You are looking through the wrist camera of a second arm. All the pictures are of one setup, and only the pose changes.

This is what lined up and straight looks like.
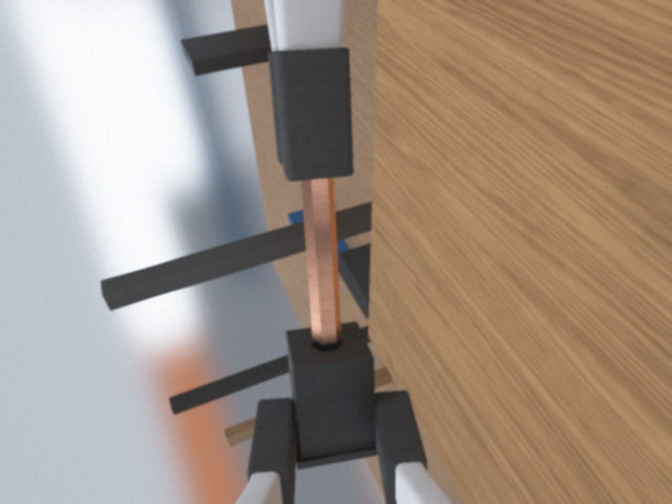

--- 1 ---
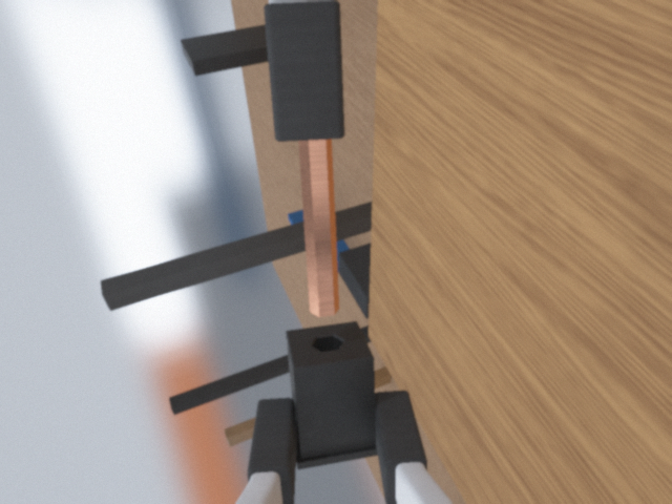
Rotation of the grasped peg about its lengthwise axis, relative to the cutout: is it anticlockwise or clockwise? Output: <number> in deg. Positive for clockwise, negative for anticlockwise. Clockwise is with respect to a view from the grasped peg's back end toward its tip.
0

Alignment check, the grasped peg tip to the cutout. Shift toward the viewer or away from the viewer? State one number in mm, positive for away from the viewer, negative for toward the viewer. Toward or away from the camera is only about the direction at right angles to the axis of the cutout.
0.1
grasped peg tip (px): (324, 310)
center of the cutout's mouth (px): (327, 342)
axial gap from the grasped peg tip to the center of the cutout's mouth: 10.5 mm

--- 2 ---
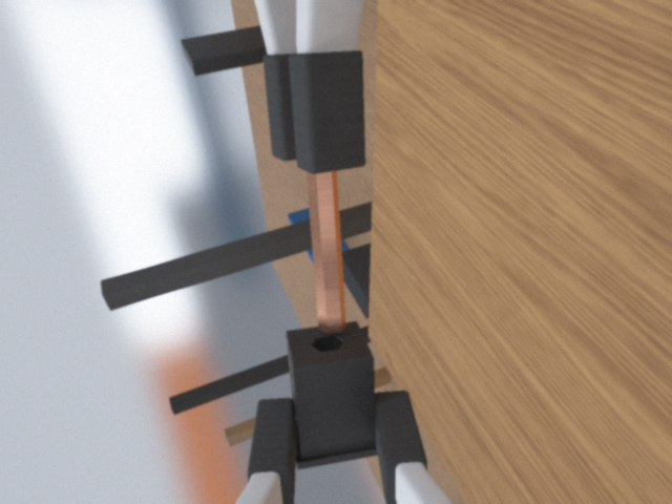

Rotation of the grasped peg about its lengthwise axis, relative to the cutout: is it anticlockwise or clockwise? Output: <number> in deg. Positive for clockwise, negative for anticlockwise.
-1

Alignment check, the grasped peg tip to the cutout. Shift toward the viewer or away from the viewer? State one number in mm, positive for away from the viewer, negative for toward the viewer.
-6.0
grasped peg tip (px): (332, 327)
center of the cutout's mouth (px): (327, 342)
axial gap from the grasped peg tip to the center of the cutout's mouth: 1.3 mm

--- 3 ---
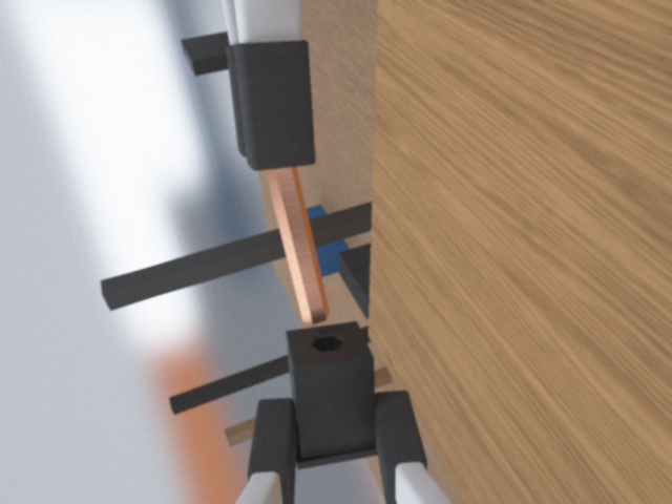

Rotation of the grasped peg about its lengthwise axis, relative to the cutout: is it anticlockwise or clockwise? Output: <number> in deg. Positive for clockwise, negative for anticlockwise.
-6

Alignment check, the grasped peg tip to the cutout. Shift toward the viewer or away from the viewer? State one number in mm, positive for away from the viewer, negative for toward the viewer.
-7.4
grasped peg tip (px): (316, 316)
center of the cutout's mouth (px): (327, 342)
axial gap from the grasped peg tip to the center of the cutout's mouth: 4.4 mm

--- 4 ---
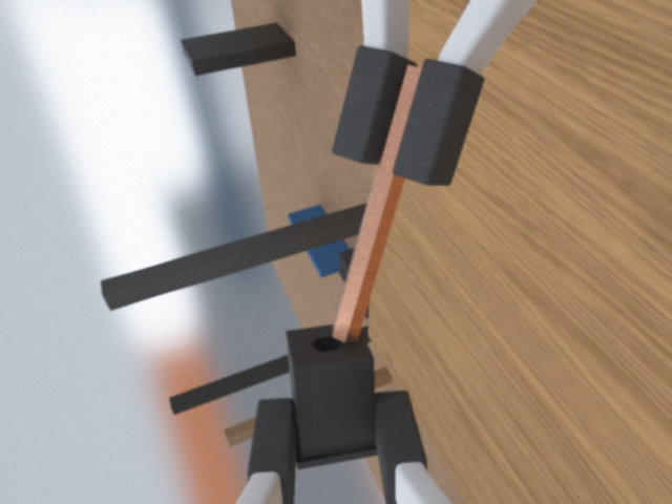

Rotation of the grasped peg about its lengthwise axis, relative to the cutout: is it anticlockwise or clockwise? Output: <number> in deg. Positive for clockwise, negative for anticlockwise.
-20

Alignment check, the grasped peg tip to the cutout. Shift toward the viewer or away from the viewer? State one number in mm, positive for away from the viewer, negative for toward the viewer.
-0.8
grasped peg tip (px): (344, 336)
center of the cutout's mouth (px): (327, 342)
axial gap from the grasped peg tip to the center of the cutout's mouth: 1.4 mm

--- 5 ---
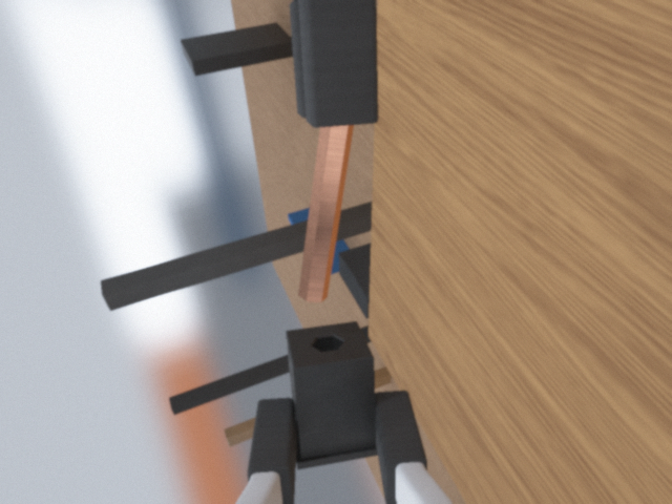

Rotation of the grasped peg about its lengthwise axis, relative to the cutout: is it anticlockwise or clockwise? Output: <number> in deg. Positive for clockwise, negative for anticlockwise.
3

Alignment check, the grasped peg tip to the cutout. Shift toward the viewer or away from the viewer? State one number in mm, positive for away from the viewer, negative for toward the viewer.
-2.8
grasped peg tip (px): (312, 296)
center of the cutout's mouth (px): (327, 342)
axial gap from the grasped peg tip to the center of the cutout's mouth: 13.6 mm

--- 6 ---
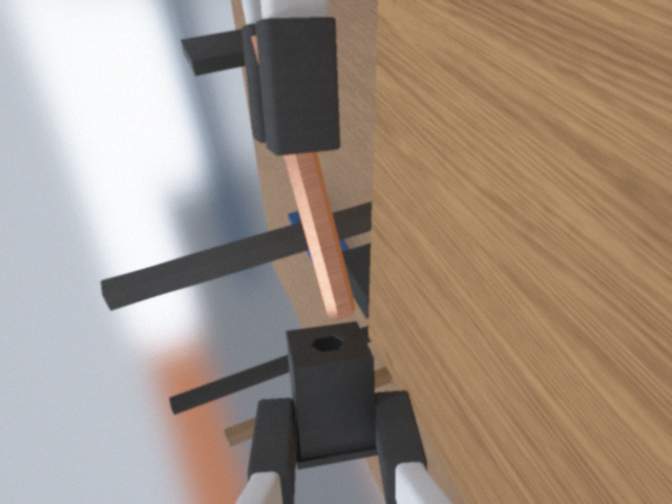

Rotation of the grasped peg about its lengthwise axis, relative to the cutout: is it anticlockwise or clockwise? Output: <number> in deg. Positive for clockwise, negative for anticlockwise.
-8

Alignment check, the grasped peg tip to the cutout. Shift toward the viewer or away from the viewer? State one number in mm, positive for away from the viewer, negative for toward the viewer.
-1.2
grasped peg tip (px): (342, 312)
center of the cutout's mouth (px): (327, 342)
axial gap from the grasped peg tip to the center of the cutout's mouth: 8.9 mm

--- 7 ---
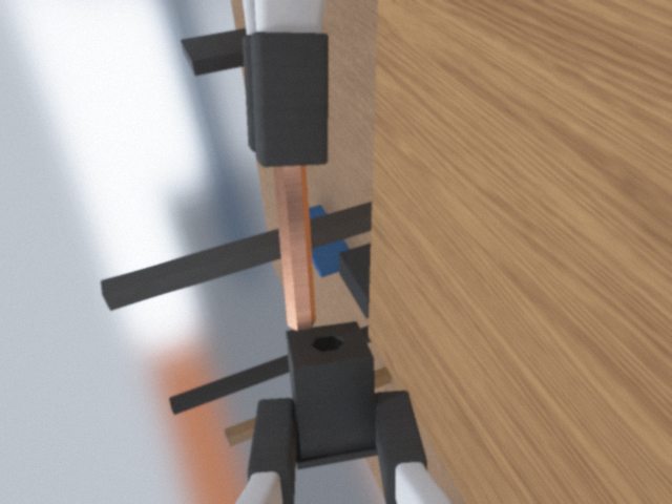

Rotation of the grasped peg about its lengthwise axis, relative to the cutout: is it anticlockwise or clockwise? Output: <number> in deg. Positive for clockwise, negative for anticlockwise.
-4

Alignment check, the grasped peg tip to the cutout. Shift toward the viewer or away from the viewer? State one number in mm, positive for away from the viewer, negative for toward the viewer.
-3.0
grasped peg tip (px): (302, 322)
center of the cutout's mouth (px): (327, 342)
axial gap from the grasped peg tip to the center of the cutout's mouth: 5.3 mm
